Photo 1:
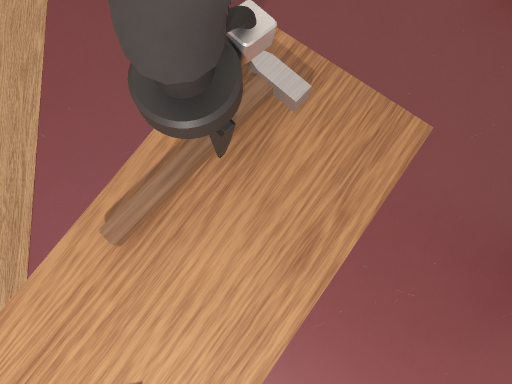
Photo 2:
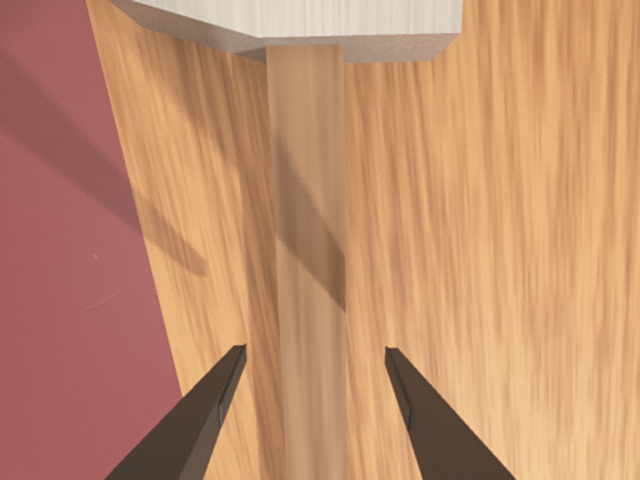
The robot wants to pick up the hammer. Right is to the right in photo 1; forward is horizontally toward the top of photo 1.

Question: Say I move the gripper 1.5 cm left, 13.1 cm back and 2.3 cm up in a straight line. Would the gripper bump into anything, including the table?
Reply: No.
